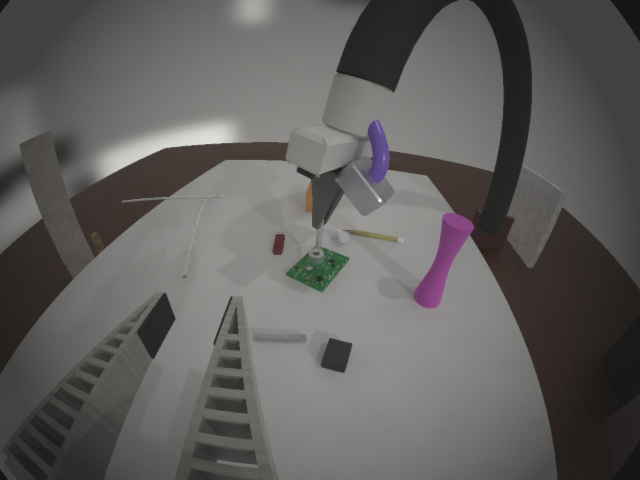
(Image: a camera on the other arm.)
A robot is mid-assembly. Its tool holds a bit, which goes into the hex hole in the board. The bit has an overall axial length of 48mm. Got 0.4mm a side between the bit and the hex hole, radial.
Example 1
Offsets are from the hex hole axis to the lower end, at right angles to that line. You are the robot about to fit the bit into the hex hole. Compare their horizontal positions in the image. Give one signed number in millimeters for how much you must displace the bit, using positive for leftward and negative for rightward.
+1.9 mm
